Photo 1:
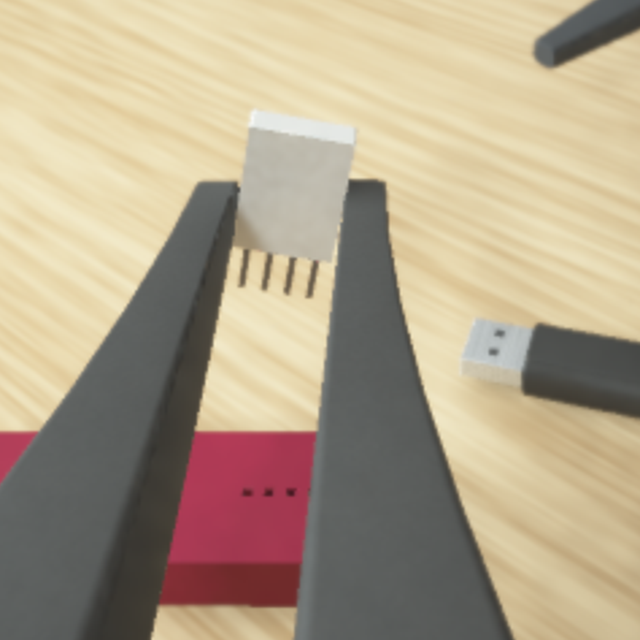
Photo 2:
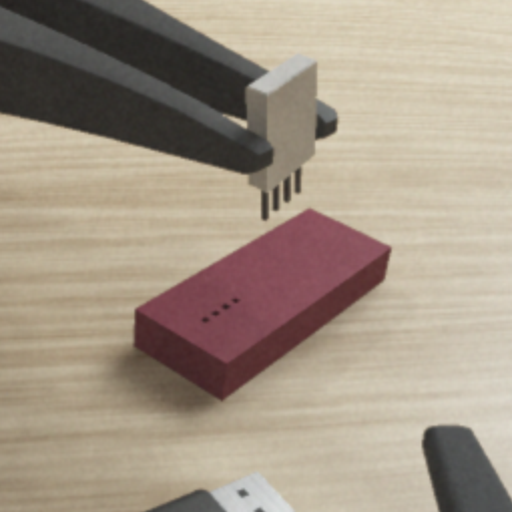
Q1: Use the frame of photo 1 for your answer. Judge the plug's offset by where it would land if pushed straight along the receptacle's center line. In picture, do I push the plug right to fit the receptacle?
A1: No
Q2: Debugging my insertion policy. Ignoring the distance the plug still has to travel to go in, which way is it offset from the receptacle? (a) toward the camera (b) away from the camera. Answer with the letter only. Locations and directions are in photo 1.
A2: b
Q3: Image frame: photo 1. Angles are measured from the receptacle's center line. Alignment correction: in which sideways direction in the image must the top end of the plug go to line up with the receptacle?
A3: Left
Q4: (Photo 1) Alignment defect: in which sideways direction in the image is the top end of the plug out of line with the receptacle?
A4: Right
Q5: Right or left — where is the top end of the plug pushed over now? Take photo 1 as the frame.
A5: It is pushed over to the right.
